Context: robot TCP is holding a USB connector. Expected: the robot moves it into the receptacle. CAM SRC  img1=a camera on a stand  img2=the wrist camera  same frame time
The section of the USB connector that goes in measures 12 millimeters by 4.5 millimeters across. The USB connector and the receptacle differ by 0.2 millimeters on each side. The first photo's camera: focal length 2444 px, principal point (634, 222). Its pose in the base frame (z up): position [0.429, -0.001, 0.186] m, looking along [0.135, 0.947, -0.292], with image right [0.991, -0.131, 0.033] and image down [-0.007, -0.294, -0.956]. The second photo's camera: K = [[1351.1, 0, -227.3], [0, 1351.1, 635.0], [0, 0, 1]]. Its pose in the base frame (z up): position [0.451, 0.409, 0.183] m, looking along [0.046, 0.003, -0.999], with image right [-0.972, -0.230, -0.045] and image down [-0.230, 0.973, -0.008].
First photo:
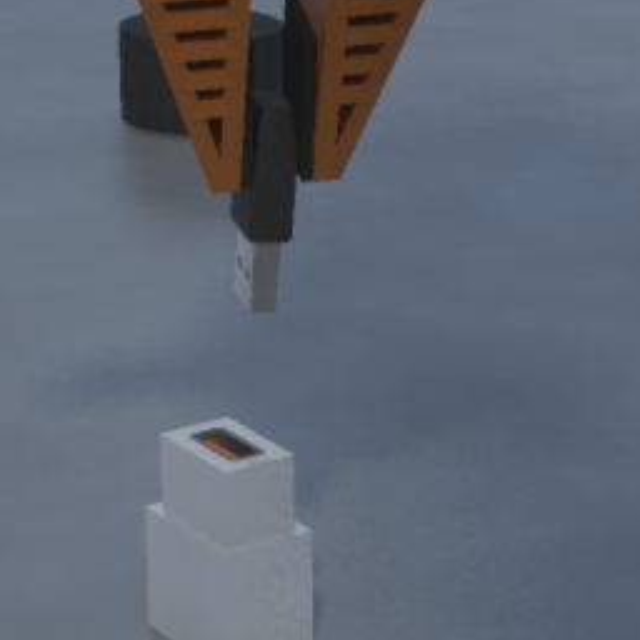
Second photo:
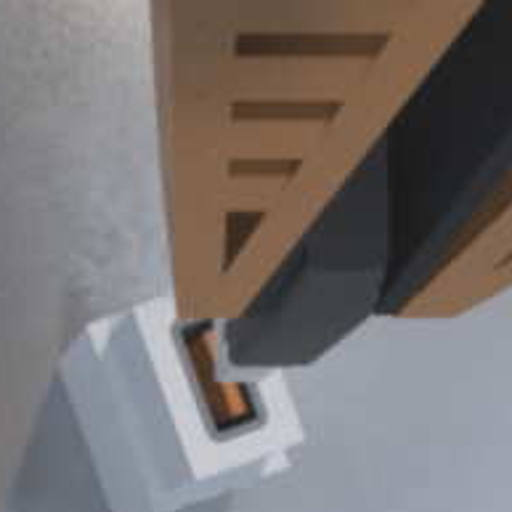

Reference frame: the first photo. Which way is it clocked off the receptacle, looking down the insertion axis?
Clockwise
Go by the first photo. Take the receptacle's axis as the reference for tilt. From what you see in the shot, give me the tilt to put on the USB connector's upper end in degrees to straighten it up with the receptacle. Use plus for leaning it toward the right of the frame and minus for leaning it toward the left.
-4.5°
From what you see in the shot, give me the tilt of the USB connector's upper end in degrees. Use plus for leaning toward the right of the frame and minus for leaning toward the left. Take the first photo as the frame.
4.5°
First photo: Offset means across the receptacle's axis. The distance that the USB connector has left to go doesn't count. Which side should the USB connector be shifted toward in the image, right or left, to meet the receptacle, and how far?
Left, 4.9 mm
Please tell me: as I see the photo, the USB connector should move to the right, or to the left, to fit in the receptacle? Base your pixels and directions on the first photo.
To the left
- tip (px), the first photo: (255, 301)
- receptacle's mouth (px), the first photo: (226, 444)
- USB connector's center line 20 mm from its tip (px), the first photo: (263, 181)
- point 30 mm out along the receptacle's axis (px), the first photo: (223, 267)
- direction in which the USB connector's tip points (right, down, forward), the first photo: [-0.11, 0.96, 0.27]
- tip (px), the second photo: (238, 316)
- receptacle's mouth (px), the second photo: (218, 373)
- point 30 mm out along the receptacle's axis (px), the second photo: (317, 304)
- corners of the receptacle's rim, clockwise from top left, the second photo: (178, 328), (220, 313), (259, 418), (217, 434)
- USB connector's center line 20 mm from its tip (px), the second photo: (295, 251)
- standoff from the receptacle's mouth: 24.0 mm
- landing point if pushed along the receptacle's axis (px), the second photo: (173, 370)
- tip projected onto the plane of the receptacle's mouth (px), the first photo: (257, 441)
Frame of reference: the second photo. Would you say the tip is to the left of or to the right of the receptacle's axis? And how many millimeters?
4.9 mm left
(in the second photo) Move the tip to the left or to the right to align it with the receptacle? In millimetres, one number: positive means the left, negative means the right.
-4.9
